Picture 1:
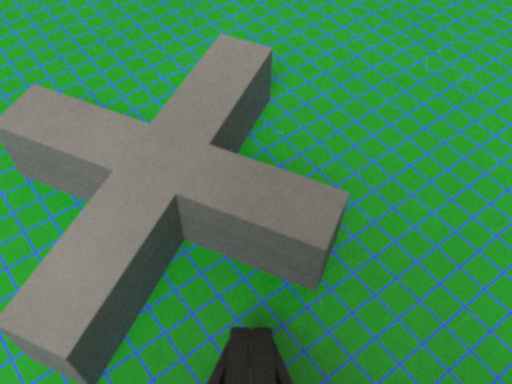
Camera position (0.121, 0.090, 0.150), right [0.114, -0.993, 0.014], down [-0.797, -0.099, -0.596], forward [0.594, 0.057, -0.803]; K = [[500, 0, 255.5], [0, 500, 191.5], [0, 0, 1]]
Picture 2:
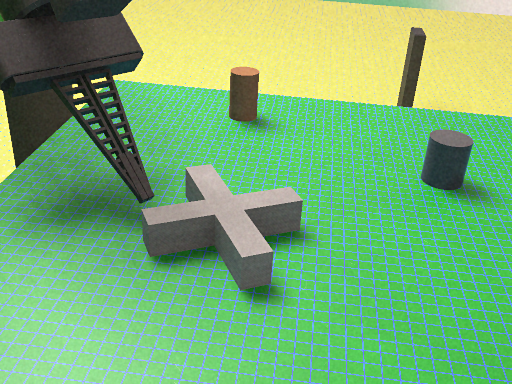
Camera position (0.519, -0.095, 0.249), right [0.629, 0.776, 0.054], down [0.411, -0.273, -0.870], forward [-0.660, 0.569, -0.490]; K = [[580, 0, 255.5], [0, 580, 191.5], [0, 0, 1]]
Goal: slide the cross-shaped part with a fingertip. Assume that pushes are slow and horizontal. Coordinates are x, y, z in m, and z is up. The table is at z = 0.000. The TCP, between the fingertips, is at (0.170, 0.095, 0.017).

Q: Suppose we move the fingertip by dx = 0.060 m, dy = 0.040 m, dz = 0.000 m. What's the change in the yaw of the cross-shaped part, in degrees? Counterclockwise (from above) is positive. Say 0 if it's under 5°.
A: 0

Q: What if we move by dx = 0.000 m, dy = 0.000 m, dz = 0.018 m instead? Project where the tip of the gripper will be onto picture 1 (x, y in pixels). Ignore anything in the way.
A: (251, 313)
